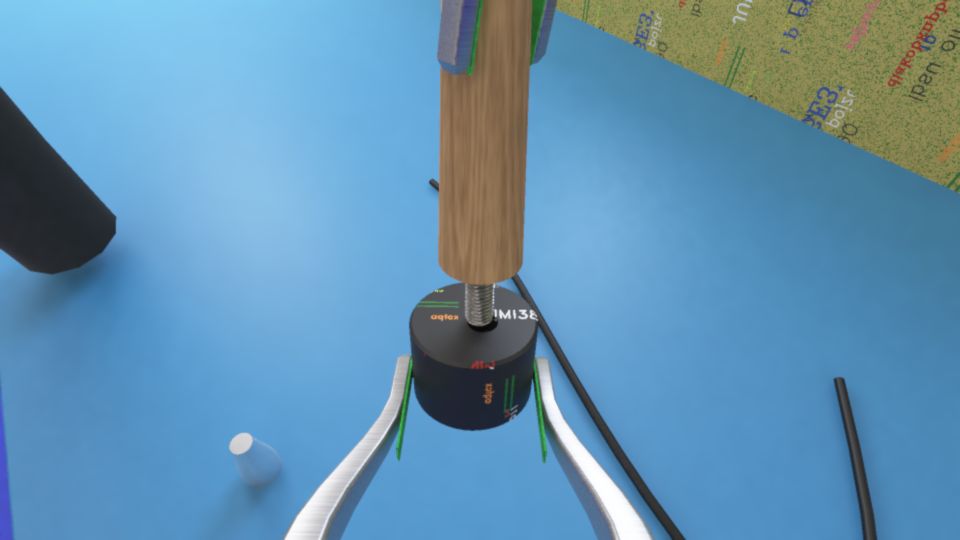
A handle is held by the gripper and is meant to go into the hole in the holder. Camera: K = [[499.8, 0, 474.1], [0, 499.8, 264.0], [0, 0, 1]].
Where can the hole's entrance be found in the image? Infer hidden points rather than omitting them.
x=482, y=321

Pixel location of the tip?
x=479, y=317

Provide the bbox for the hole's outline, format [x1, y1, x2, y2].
[467, 312, 498, 332]

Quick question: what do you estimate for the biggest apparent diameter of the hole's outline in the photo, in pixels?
31 px

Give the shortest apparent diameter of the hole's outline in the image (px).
20 px

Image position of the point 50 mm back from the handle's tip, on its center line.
x=482, y=153

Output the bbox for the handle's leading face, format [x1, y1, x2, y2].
[465, 308, 492, 326]

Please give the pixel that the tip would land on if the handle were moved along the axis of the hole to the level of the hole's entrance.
x=479, y=319

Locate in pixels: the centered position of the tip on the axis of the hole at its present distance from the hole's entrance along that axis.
x=482, y=319

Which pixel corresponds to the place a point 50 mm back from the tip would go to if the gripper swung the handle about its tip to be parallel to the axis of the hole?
x=483, y=150

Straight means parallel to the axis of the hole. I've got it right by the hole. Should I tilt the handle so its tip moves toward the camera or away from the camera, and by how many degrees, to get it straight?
Tip toward the camera, 2.1°

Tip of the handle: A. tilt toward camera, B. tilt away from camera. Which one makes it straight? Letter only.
A

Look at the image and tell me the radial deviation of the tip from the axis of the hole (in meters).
0.0014 m
